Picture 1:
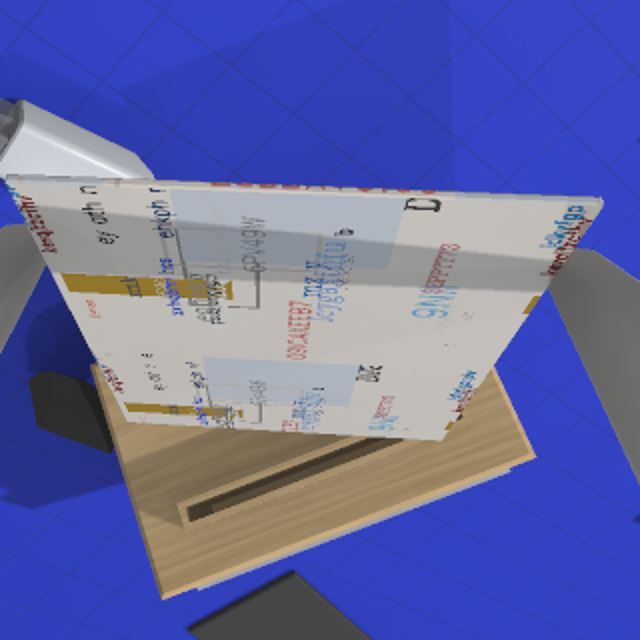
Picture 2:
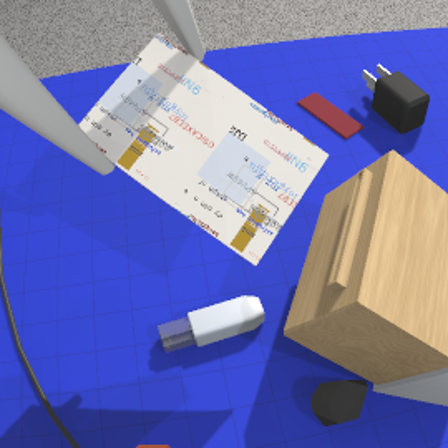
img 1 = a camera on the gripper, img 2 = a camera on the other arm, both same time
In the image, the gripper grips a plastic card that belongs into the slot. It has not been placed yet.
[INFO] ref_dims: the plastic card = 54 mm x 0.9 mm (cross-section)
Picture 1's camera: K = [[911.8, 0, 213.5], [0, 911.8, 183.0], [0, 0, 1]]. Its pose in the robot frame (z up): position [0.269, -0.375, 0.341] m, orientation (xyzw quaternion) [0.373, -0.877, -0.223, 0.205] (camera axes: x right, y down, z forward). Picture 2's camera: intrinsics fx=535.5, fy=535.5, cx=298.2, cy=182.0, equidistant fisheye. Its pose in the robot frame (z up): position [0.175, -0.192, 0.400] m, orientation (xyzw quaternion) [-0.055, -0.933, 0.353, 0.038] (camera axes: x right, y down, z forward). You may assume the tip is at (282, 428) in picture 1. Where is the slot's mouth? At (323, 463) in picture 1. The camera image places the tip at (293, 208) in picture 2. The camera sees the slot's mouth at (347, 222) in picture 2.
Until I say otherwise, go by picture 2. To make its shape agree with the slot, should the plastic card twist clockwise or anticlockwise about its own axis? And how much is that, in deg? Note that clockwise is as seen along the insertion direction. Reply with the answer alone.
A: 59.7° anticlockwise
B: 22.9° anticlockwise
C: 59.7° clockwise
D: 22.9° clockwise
B
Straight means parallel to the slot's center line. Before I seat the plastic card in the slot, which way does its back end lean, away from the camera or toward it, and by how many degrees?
Away from the camera, by 11.8 degrees.
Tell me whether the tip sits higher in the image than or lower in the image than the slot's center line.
lower
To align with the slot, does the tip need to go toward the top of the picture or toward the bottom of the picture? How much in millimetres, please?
up, 7.6 mm
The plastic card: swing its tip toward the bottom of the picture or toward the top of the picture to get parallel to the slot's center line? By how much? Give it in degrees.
up, 1.1°
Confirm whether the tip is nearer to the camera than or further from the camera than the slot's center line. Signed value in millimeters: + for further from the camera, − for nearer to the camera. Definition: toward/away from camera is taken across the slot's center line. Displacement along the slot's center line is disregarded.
2.5
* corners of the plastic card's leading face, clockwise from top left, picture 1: (136, 417), (432, 435), (433, 440), (135, 422)
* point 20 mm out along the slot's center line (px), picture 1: (319, 459)
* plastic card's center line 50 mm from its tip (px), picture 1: (288, 327)
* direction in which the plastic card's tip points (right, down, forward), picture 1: [0.05, 0.49, 0.87]
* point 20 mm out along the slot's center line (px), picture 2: (308, 195)
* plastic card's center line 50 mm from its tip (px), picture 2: (188, 132)
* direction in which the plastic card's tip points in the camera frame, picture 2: [0.81, 0.58, 0.10]
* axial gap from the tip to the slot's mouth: 20.9 mm
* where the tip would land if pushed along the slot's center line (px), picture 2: (334, 236)
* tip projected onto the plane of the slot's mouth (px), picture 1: (290, 435)
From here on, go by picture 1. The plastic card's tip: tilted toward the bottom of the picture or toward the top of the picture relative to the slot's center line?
down
